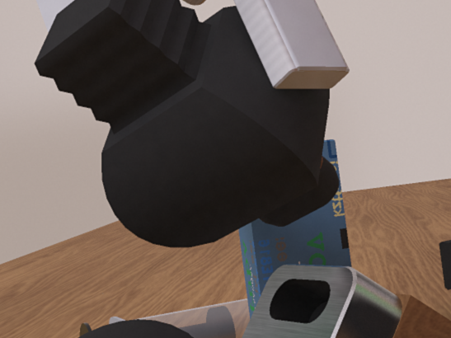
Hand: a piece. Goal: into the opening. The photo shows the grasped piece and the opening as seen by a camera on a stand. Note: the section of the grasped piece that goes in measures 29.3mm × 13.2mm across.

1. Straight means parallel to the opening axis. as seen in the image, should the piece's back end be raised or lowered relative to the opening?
it should be lowered.

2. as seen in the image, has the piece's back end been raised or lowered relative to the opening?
it's been raised.

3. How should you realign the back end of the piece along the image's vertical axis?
Tilt it down

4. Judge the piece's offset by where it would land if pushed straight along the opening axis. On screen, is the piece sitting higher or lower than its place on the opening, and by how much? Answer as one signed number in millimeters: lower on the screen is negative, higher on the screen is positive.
+25.5 mm

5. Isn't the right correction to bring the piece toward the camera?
Yes

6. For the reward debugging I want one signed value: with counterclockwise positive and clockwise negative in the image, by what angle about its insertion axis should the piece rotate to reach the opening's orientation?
-29°

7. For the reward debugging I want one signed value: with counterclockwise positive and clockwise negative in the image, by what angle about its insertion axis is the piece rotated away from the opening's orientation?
29°

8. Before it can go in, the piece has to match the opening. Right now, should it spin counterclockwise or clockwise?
clockwise

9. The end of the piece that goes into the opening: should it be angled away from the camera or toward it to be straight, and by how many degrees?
Toward the camera, 2°

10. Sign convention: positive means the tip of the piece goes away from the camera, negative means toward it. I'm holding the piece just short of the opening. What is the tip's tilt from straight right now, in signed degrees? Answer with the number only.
2
